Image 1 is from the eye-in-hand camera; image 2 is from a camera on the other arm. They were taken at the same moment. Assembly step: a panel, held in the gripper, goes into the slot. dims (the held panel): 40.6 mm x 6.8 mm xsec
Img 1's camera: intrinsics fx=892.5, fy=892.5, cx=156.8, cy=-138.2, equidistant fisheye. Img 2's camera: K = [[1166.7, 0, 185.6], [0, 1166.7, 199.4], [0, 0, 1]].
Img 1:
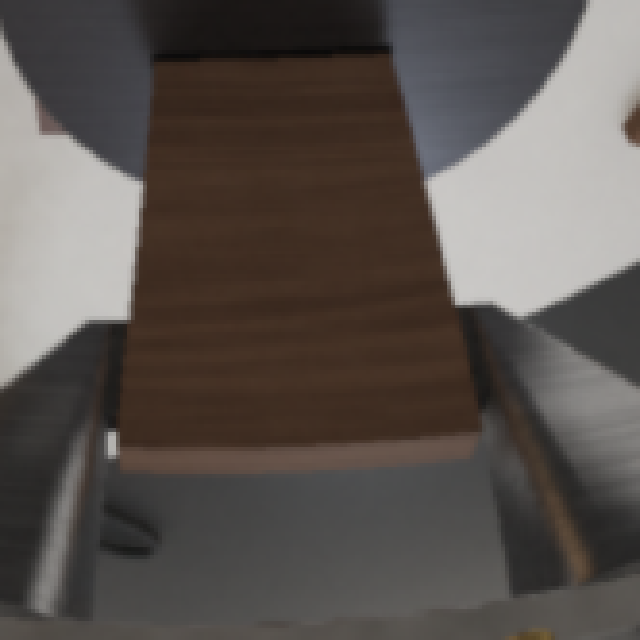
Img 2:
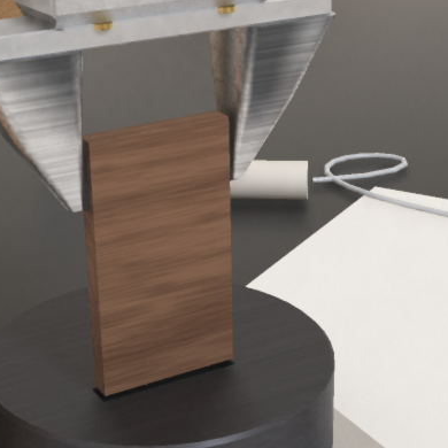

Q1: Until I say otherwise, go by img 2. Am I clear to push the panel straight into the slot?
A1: Yes. It's lined up and straight, so guide it straight in.

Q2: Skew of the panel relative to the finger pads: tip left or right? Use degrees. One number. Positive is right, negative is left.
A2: 0.5
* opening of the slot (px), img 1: (272, 68)
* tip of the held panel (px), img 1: (273, 74)
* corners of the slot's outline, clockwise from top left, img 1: (153, 55), (390, 47), (386, 79), (155, 88)
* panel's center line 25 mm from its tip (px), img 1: (281, 173)
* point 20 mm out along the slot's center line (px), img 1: (279, 145)
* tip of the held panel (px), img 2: (165, 372)
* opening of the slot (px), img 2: (164, 376)
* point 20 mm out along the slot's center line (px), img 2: (162, 313)
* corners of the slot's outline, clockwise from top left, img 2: (93, 389), (221, 353), (233, 363), (104, 400)
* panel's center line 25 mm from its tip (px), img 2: (161, 292)
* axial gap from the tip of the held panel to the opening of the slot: 1.3 mm
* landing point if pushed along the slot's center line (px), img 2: (165, 376)
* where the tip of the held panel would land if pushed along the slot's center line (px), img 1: (273, 69)

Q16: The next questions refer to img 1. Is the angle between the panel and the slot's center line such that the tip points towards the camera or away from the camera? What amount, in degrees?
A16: 0.3 degrees towards

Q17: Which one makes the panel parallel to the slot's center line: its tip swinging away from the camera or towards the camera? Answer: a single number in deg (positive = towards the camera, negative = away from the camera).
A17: -0.3
